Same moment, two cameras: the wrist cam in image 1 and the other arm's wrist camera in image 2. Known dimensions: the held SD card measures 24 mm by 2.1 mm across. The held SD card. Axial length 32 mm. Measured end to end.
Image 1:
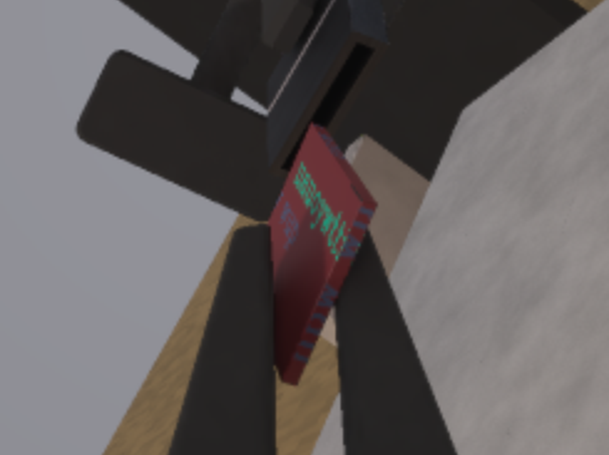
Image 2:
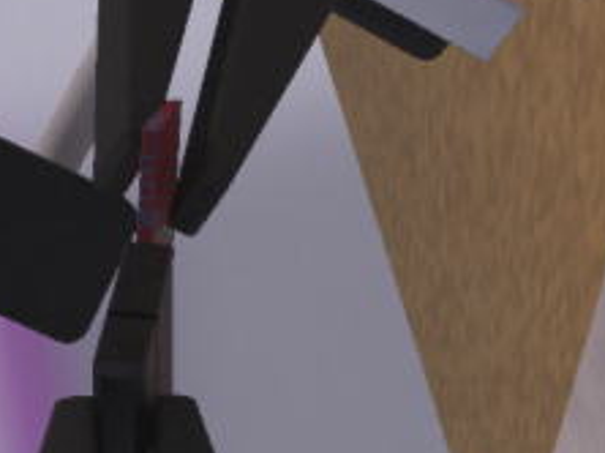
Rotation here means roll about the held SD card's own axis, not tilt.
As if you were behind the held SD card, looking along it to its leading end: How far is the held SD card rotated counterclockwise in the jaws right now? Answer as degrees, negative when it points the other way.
-26
